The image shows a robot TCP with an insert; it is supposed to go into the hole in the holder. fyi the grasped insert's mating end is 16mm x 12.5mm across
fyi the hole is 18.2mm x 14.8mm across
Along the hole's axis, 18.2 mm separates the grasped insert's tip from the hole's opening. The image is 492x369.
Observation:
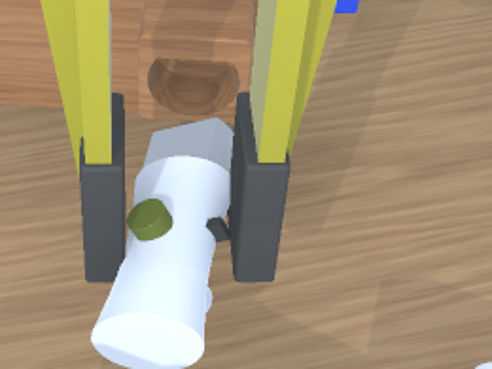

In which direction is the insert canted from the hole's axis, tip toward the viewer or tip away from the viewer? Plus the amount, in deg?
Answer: toward, 0.5°
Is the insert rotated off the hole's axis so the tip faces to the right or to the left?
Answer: right
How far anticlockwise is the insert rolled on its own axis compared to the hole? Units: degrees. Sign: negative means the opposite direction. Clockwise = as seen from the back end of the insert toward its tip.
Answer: 27.6
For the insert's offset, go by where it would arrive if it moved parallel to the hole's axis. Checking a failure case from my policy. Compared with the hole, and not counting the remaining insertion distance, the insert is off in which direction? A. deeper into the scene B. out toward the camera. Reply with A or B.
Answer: B
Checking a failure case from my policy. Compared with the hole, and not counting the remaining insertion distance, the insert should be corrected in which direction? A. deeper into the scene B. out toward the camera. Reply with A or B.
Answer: A
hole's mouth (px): [193, 82]
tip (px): [195, 141]
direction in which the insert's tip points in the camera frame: [0.23, -0.69, 0.69]
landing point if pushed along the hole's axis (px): [200, 75]
